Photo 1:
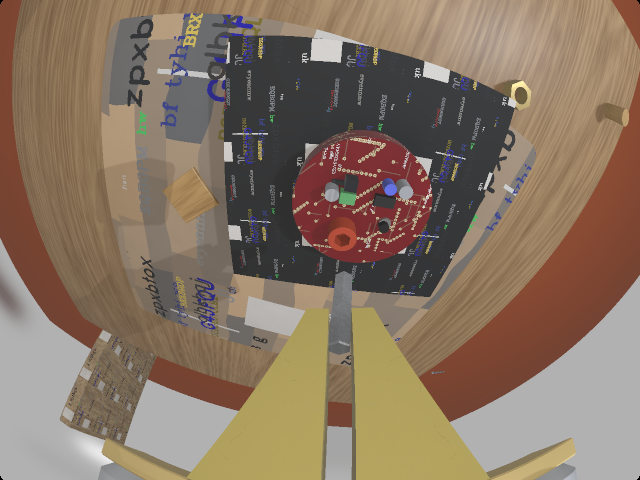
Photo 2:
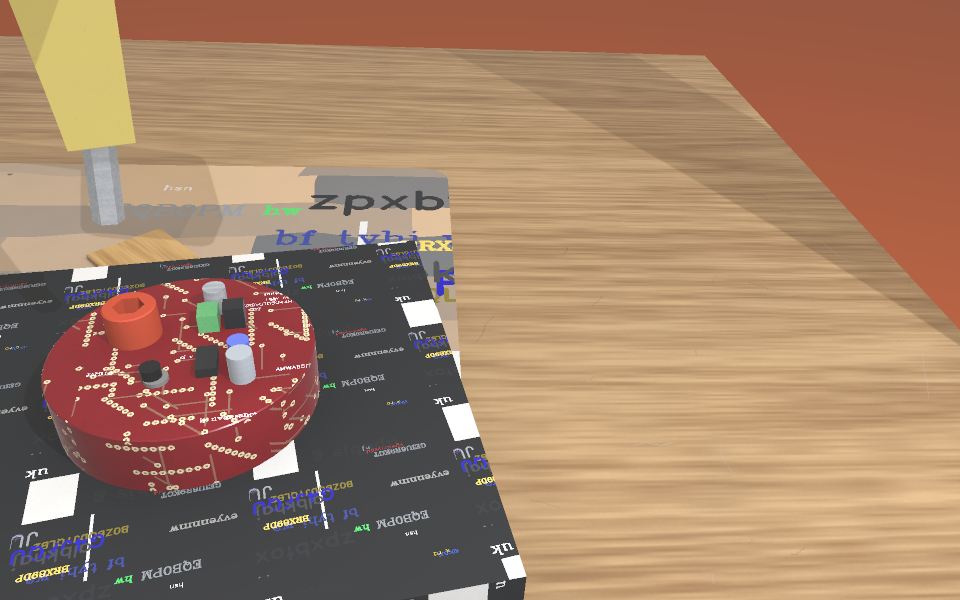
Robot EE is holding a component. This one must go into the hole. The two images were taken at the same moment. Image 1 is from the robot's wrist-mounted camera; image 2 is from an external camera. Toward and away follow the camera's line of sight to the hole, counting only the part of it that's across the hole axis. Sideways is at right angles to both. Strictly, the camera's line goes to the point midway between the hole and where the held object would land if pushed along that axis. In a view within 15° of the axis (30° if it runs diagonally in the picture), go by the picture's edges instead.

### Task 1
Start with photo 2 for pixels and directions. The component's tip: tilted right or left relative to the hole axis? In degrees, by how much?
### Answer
Left, 6°

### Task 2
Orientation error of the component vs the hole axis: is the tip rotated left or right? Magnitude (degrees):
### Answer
Left, 6°

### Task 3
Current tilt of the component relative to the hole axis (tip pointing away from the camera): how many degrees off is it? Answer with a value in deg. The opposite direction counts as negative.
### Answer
-3

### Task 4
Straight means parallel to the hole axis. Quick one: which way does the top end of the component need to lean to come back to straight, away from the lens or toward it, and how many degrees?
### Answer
Toward the lens, 3°

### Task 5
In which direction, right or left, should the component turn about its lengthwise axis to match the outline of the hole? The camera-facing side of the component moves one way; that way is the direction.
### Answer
Left

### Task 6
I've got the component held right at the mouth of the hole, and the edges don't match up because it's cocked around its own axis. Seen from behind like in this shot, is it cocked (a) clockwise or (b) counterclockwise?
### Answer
b
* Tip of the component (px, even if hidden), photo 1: [344, 277]
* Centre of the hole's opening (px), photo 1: [342, 240]
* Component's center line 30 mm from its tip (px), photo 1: [340, 333]
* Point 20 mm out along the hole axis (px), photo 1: [343, 266]
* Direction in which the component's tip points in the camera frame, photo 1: [0.12, -0.51, 0.85]
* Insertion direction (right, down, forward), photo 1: [0.05, -0.59, 0.81]
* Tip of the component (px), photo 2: [109, 221]
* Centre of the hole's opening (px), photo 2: [128, 305]
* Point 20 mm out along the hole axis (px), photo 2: [112, 247]
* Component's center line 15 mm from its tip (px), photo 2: [102, 168]
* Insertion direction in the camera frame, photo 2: [-0.04, 0.82, 0.57]
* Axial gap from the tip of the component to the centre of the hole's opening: 28 mm
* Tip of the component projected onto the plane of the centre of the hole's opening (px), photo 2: [131, 305]
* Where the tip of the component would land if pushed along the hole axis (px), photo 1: [342, 238]

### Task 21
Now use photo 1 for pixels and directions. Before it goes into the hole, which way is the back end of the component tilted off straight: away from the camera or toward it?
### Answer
The back end is tilted 6° toward the camera.
